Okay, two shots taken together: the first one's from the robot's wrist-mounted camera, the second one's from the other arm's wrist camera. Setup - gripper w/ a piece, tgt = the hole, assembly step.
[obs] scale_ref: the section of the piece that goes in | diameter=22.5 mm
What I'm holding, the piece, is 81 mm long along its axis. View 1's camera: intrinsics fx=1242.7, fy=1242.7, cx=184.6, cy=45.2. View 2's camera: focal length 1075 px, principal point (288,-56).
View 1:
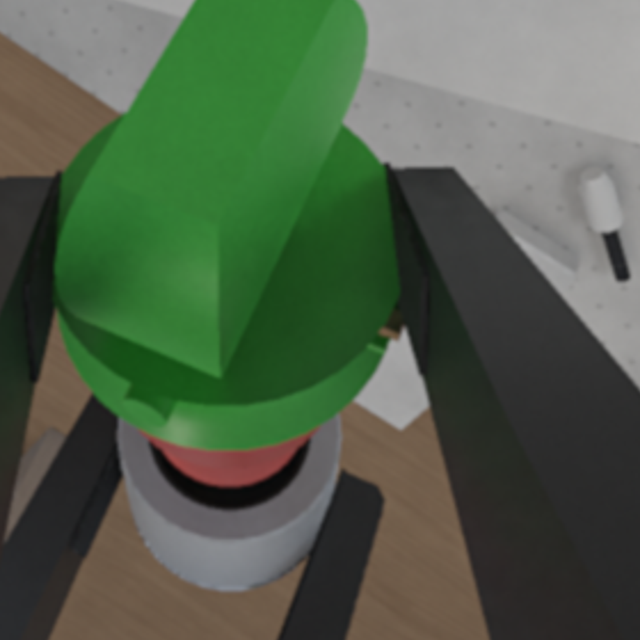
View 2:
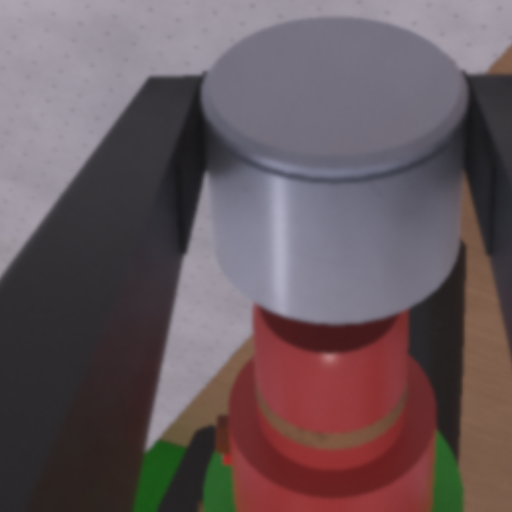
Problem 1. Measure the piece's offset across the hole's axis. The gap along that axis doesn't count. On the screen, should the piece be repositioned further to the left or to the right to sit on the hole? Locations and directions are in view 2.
It should be repositioned further to the right.
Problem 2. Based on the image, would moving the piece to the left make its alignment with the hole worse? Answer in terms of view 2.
Yes
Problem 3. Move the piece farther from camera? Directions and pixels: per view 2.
Yes
